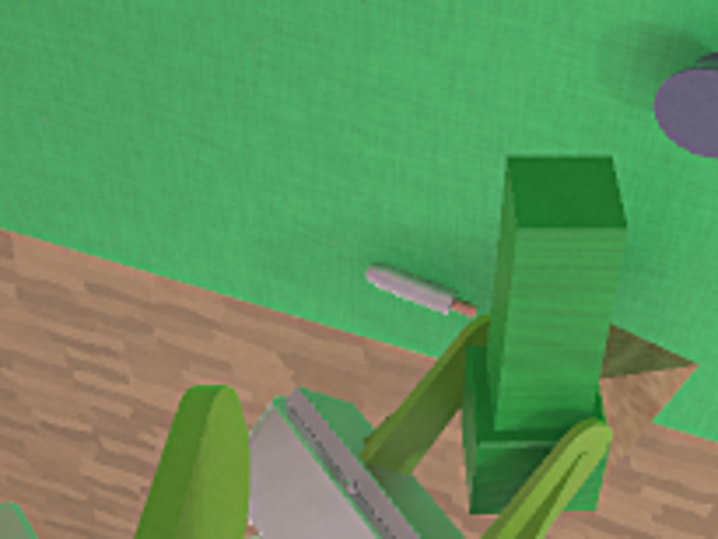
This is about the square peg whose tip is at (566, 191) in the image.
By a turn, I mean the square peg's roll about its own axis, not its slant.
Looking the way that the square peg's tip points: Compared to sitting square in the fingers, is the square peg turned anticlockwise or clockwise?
anticlockwise
